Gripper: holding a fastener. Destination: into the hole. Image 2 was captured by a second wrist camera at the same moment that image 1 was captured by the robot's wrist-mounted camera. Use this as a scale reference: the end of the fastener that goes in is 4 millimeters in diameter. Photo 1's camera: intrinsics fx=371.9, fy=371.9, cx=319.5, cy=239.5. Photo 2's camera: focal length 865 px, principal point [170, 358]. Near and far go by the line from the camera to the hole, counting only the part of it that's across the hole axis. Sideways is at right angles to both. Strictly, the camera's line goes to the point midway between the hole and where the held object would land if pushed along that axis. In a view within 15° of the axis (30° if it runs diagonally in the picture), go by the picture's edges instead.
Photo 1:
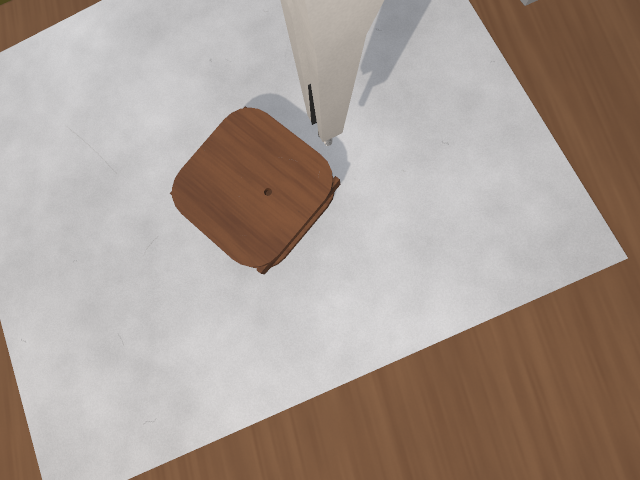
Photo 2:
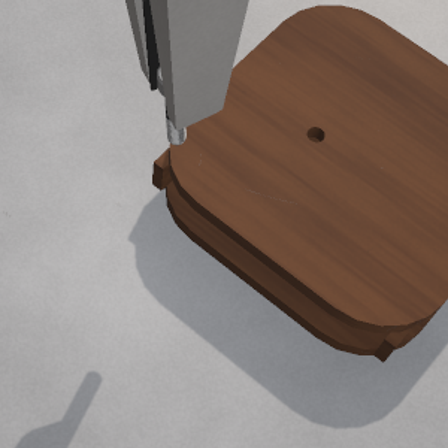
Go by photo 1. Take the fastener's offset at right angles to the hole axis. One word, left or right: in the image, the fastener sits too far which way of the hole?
right
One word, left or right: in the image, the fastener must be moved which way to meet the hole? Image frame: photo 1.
left
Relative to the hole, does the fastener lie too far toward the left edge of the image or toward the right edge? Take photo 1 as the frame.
It lies too far toward the right edge.
